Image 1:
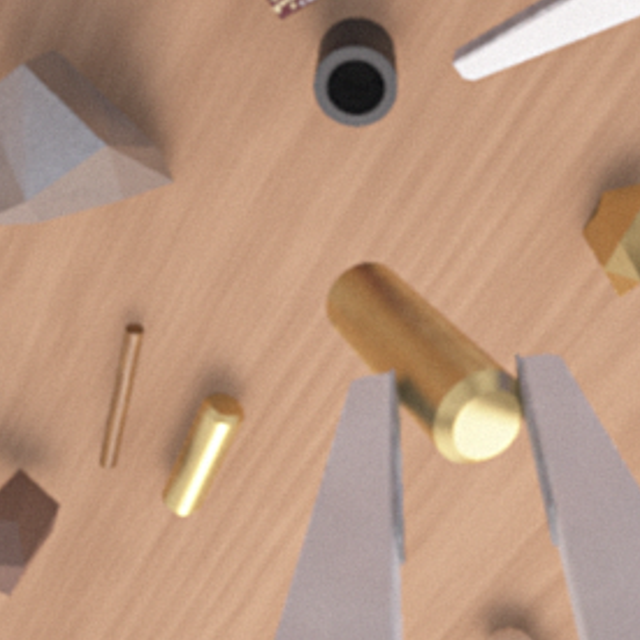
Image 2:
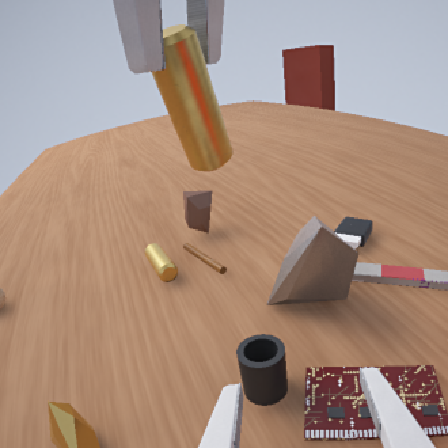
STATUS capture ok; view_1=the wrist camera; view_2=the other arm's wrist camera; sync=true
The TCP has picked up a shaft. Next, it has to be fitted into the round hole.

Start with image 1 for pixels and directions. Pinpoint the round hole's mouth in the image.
(355, 87)

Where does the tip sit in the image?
(360, 296)

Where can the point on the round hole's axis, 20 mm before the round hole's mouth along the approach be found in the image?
(354, 119)

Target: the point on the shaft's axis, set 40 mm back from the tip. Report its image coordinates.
(467, 403)

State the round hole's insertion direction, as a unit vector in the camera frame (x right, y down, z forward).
[-0.04, -0.50, 0.87]

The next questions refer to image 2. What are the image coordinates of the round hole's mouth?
(260, 350)

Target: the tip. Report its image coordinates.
(212, 161)

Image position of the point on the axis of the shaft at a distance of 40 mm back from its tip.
(172, 51)

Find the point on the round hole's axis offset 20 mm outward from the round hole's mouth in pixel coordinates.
(255, 312)

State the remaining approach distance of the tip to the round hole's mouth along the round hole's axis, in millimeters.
79.1 mm

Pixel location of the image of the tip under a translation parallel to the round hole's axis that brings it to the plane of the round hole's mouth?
(241, 345)

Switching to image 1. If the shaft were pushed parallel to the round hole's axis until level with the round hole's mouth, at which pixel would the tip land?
(363, 121)

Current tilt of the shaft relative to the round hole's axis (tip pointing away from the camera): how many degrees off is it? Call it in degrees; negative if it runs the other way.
10

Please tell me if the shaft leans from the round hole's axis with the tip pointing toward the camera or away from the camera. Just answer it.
Away

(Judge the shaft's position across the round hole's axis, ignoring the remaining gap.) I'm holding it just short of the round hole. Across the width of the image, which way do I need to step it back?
To the left.

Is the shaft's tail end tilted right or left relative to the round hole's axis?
Right

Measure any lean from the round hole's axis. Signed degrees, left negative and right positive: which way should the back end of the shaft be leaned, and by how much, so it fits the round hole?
-22°

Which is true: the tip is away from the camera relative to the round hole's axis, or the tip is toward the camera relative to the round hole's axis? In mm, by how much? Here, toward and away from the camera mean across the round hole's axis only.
Away, 8.7 mm
